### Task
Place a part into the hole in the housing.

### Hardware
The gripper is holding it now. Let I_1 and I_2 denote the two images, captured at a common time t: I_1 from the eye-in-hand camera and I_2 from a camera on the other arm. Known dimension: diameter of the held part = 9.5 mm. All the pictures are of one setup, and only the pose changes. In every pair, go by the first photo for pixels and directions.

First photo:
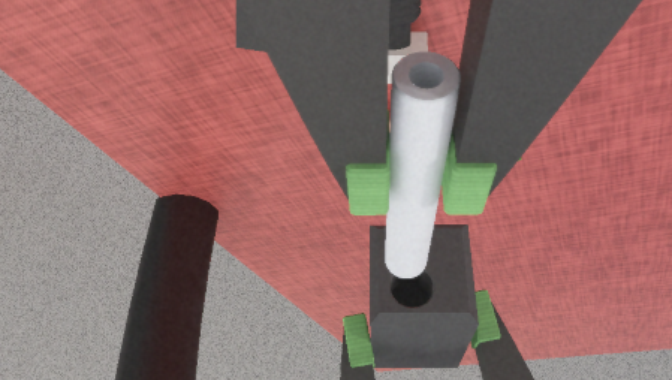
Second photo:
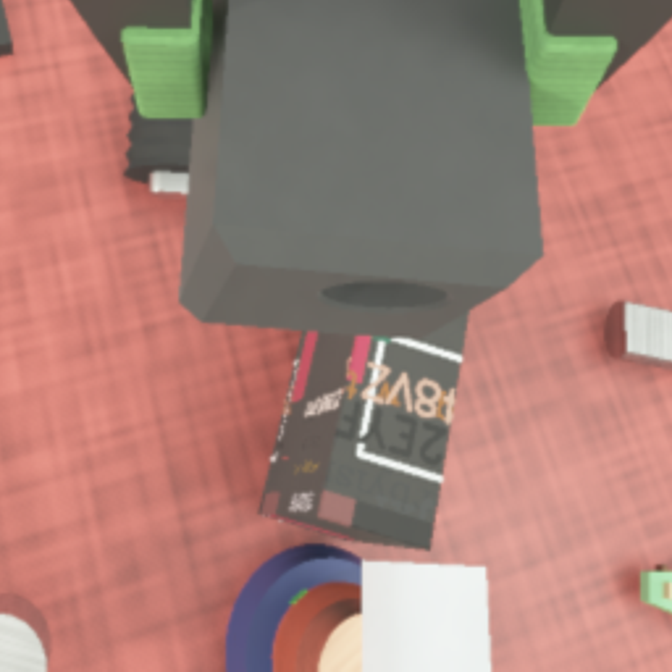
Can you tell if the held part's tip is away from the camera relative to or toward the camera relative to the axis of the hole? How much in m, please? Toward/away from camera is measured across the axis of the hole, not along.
toward, 0.002 m
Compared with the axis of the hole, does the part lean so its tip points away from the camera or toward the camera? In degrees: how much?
0.0°
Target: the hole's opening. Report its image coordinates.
(411, 286)
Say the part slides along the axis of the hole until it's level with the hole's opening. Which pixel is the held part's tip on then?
(402, 291)
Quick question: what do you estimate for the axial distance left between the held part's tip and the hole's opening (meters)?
0.021 m

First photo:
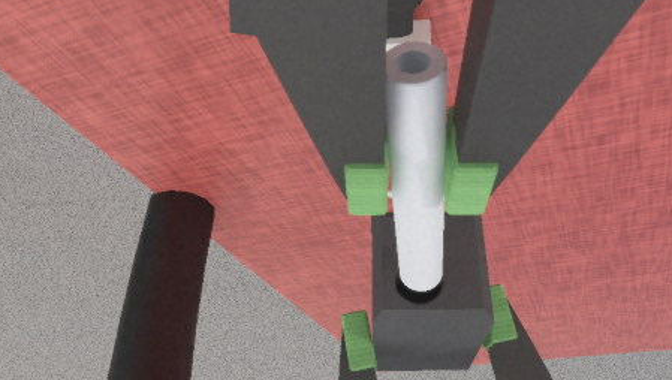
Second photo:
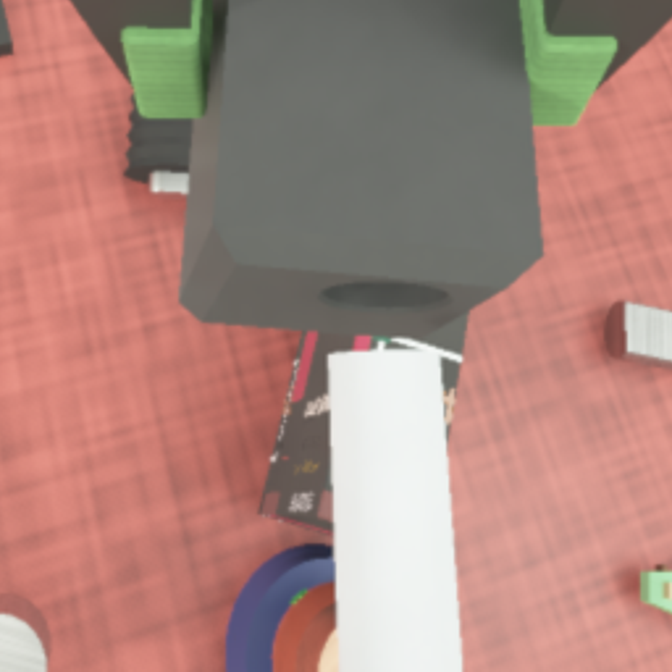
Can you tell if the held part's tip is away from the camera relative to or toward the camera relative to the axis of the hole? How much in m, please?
0.000 m
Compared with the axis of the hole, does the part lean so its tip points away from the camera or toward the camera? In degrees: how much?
toward, 4.7°
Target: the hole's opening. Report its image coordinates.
(418, 279)
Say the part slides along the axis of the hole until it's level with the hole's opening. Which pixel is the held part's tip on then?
(419, 279)
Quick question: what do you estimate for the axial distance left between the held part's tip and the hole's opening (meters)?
0.005 m

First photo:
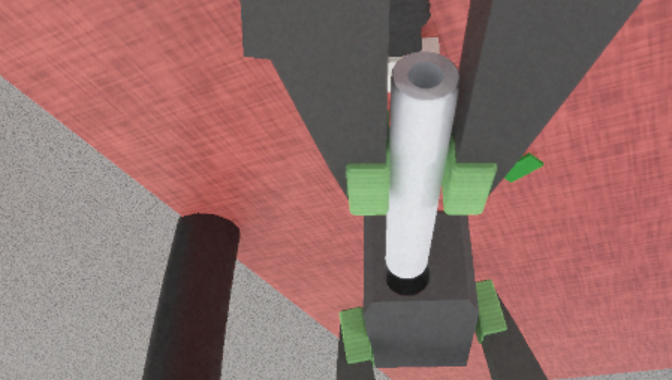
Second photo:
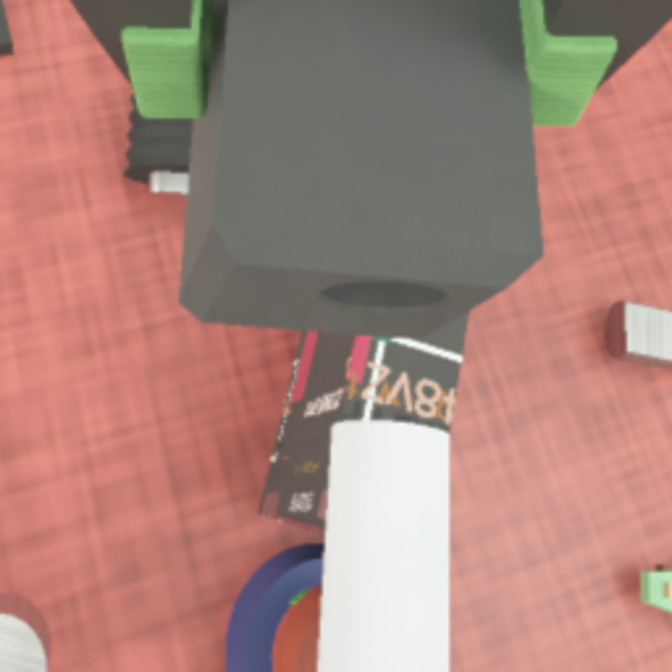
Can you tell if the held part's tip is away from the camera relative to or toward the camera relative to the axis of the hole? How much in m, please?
toward, 0.002 m
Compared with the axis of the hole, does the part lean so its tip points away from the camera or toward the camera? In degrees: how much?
away, 2.3°
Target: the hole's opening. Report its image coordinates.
(407, 273)
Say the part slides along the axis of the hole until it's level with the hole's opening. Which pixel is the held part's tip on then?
(407, 279)
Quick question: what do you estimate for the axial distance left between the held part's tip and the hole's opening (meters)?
0.011 m

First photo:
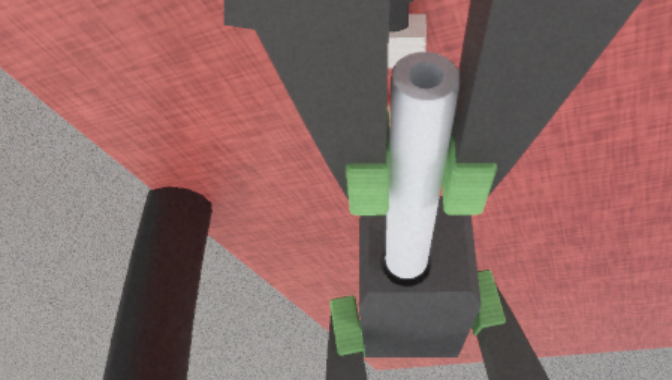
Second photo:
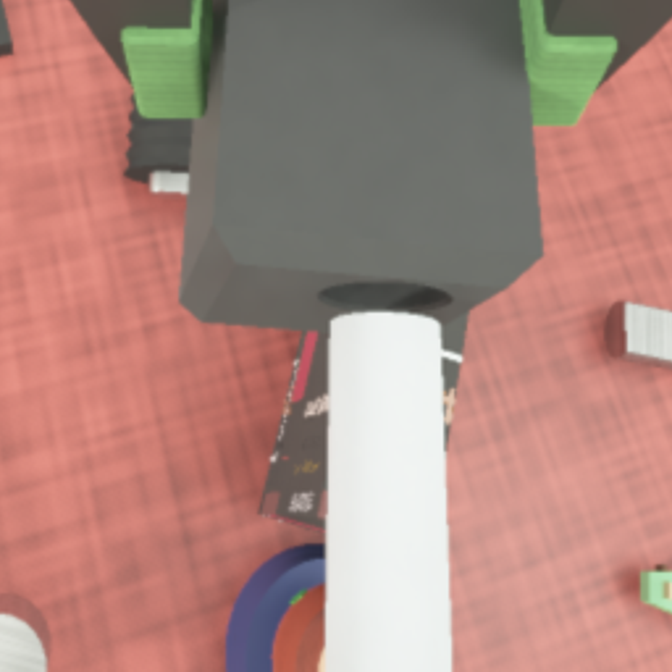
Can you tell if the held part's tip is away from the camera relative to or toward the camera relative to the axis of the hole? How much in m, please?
0.000 m
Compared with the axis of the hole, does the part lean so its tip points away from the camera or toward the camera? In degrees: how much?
0.0°
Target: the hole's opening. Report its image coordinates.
(406, 262)
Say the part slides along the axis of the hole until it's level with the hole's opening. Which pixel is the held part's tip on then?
(406, 262)
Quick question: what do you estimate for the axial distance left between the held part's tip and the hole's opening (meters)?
0.002 m

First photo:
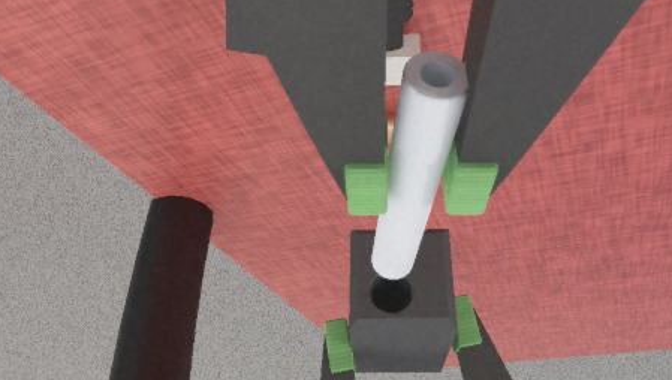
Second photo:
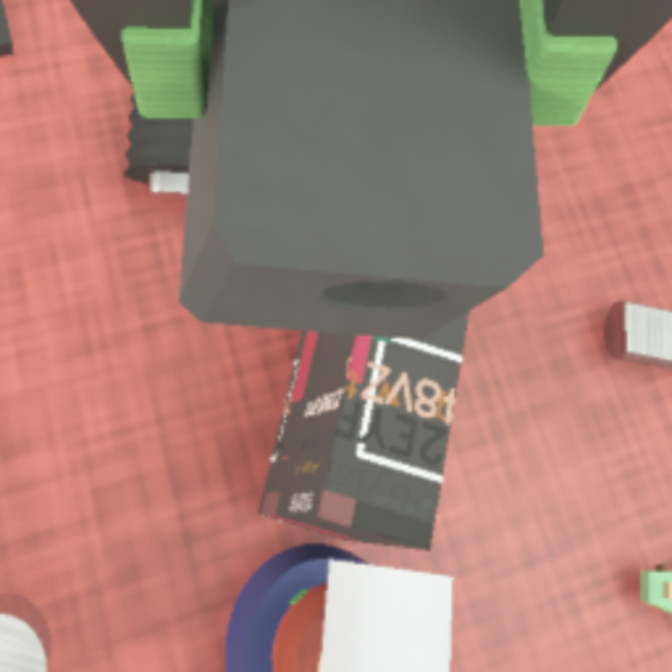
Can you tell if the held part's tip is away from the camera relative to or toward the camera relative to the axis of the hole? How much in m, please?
toward, 0.001 m
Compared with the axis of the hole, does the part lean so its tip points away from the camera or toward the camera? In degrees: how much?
toward, 0.8°
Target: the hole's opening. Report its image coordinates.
(391, 291)
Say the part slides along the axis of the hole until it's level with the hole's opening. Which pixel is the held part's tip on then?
(390, 293)
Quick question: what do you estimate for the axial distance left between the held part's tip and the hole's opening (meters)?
0.021 m
